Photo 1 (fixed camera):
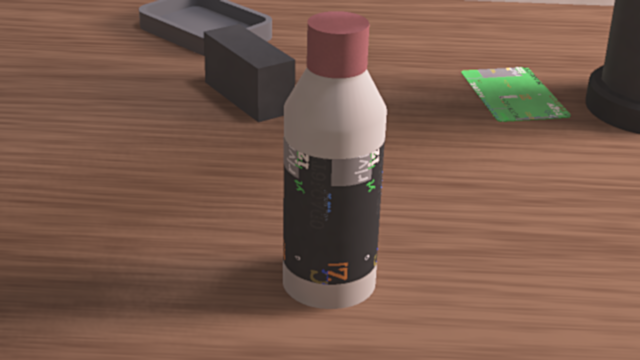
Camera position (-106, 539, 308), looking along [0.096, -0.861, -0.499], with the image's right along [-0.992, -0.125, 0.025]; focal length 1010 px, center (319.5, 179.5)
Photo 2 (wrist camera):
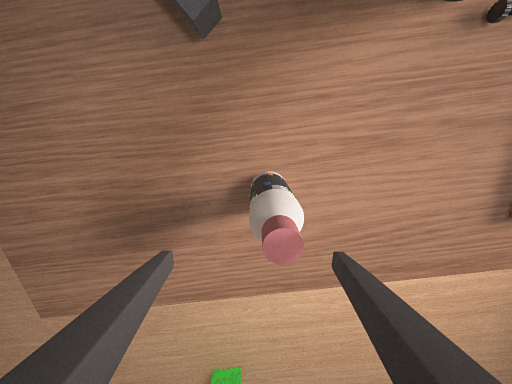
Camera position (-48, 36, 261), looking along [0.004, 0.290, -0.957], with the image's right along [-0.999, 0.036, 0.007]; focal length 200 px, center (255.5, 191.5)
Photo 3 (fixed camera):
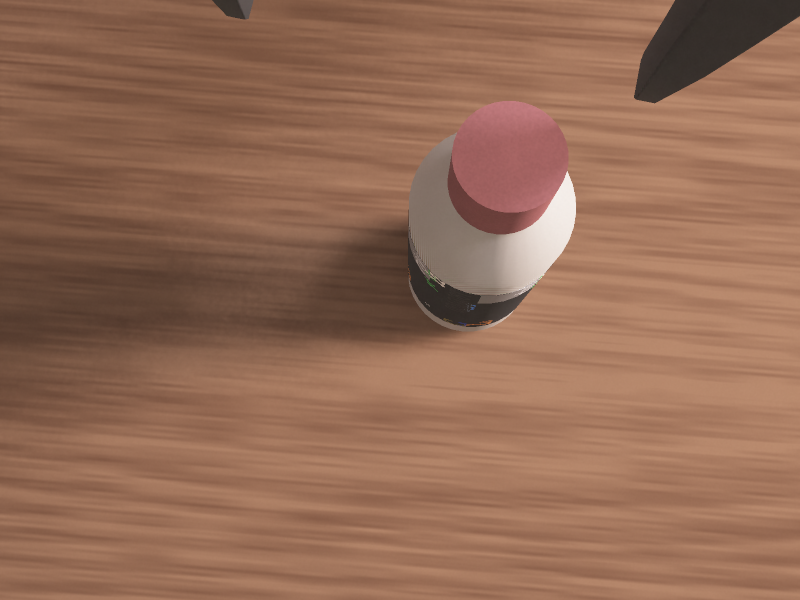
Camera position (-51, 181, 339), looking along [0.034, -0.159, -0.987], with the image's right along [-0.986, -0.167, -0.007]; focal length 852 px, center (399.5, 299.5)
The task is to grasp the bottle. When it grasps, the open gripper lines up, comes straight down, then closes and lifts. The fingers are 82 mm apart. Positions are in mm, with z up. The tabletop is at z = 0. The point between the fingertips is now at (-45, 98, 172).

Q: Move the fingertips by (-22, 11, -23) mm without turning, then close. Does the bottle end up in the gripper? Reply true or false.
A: false

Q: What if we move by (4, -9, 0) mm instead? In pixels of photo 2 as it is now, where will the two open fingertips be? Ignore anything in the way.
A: (163, 242) and (326, 244)

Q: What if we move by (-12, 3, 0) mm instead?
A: (197, 261) and (355, 262)
